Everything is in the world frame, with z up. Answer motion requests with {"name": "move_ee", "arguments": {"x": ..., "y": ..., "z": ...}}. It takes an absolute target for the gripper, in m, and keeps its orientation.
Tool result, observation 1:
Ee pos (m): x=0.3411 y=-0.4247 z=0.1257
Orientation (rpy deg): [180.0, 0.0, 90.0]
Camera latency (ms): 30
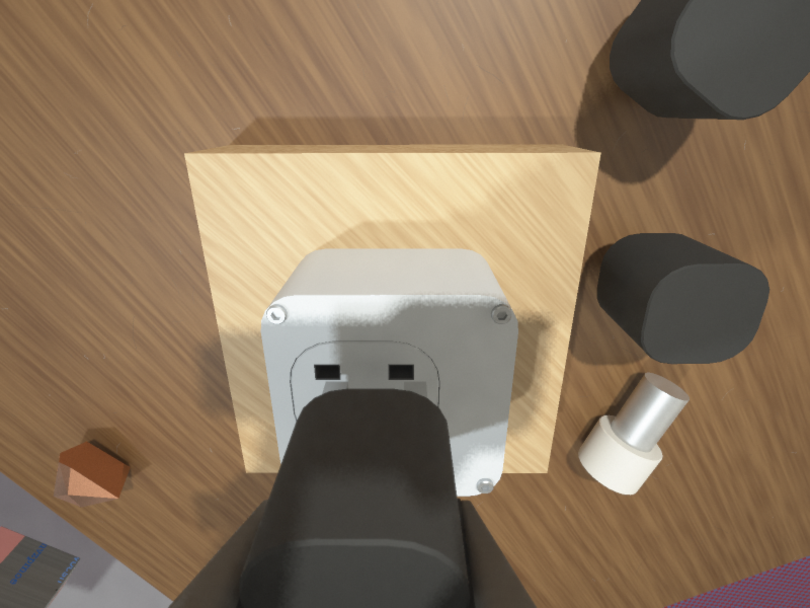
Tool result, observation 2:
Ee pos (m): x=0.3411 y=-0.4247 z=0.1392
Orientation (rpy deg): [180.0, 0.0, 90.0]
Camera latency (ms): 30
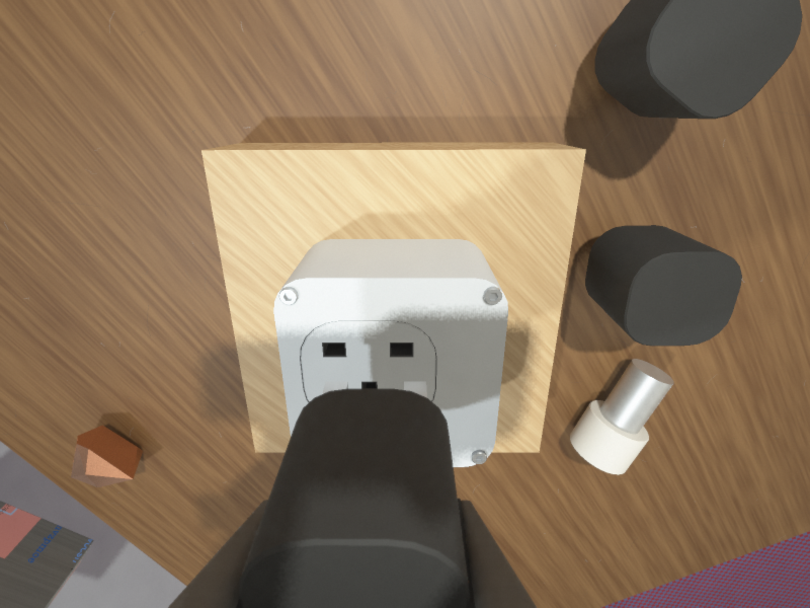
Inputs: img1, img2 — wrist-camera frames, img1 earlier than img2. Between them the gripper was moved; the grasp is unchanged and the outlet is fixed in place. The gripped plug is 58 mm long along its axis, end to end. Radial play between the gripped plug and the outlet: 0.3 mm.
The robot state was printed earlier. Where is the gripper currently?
x=0.3411 y=-0.4247 z=0.1392

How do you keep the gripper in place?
{"name": "move_ee", "arguments": {"x": 0.3411, "y": -0.4247, "z": 0.1392}}

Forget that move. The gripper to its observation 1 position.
{"name": "move_ee", "arguments": {"x": 0.3411, "y": -0.4247, "z": 0.1257}}

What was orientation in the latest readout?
[180.0, 0.0, 90.0]
